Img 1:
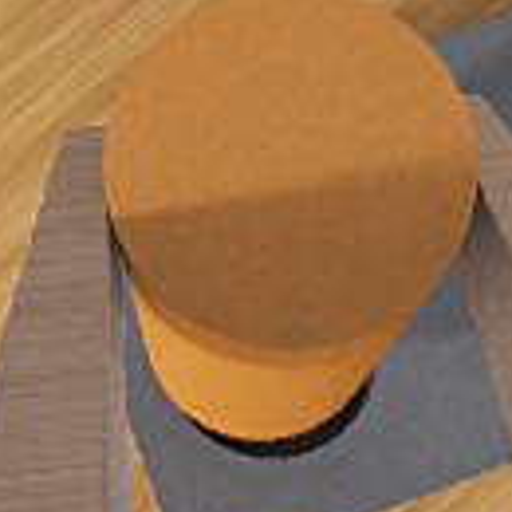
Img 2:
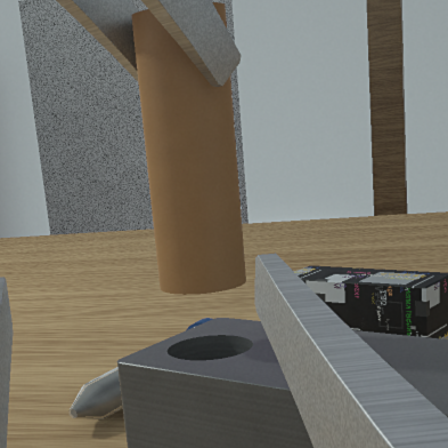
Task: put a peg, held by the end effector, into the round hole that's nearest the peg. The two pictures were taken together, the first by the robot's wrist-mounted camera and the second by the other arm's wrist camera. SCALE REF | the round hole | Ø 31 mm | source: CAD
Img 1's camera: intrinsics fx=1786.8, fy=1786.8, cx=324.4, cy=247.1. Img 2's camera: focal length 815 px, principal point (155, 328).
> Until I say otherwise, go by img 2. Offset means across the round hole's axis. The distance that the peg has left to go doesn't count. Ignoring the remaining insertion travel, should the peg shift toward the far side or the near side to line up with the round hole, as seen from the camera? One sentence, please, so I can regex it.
It should shift toward the near side.
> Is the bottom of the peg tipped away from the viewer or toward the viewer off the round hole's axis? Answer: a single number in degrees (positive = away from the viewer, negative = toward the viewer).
0
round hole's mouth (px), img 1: (272, 351)
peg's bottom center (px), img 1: (261, 323)
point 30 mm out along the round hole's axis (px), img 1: (280, 322)
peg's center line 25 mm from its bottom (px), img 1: (266, 293)
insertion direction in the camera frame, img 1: [-0.06, 0.18, 0.98]
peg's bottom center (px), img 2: (203, 284)
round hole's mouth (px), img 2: (209, 347)
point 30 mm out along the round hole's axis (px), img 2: (202, 265)
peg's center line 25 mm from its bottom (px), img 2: (196, 214)
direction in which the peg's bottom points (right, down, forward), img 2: [0.10, 0.96, 0.25]
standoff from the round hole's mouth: 23 mm
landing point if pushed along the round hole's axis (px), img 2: (208, 345)
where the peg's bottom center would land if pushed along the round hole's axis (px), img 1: (256, 345)
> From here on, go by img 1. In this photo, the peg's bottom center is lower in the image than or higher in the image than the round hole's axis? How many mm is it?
1 mm higher
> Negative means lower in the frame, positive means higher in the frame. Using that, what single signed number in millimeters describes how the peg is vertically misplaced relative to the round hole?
+1 mm
